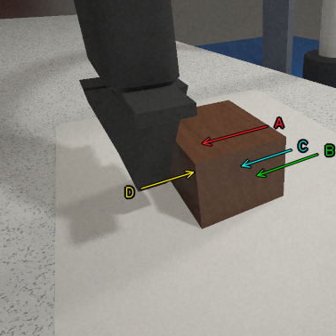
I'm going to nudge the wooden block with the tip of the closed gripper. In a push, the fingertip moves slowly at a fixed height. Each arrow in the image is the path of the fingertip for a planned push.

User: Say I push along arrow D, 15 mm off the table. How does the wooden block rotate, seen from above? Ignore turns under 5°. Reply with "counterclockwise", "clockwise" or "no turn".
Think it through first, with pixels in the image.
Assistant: The push goes from (141, 188) to (193, 172).
In the image, it goes mostly right.
The center of mass is at (217, 154). Projected to the push's height, it's at (218, 163).
The push's line passes through the center of mass.
Pushing right, through the center of mass, slides it with almost no turn.
Answer: no turn
